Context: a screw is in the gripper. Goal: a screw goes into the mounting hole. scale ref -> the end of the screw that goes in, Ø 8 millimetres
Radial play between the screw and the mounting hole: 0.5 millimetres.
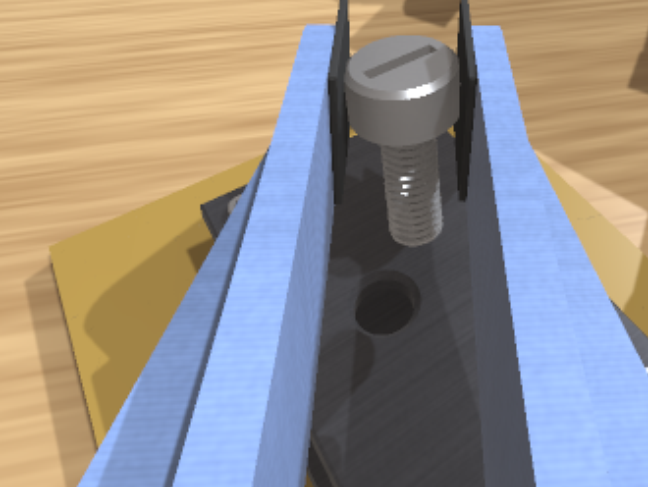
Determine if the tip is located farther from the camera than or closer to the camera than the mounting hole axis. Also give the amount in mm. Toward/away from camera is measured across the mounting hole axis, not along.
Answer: 3.6 mm farther
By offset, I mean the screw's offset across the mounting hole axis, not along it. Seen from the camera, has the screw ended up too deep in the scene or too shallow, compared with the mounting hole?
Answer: Too deep
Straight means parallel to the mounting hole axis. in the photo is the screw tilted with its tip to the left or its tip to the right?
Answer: right
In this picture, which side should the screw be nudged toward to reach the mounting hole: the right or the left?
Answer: It should be nudged toward the left.
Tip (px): (416, 226)
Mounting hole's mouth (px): (384, 302)
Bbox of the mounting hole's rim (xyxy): [353, 275, 414, 330]
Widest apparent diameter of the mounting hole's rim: 62 px
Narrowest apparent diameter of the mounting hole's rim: 54 px
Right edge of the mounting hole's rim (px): (414, 299)
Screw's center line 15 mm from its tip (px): (408, 143)
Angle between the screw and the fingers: 98°
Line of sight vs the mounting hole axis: 35°
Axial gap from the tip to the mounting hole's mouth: 11.3 mm
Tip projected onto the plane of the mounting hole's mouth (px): (416, 277)
